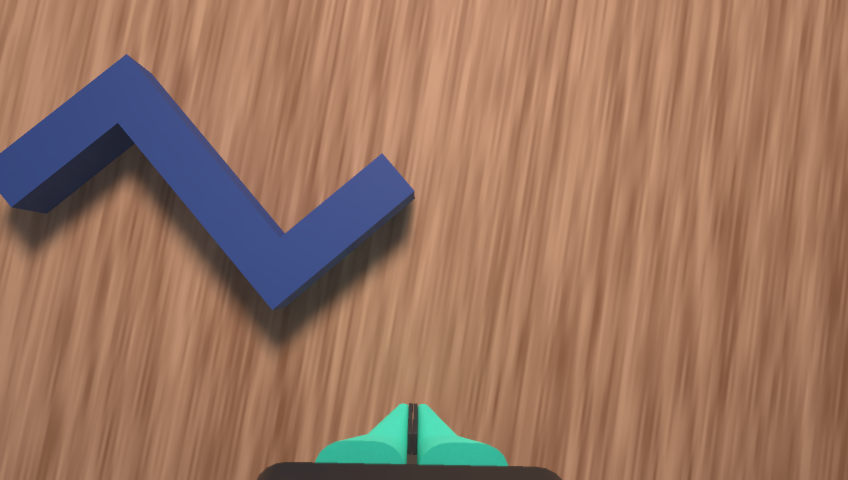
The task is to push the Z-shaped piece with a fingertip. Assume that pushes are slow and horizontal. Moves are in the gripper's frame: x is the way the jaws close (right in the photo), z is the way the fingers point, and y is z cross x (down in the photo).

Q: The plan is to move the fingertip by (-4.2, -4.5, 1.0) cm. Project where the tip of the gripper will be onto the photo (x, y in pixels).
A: (278, 256)

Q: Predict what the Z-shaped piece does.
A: It slides along with almost no turn.
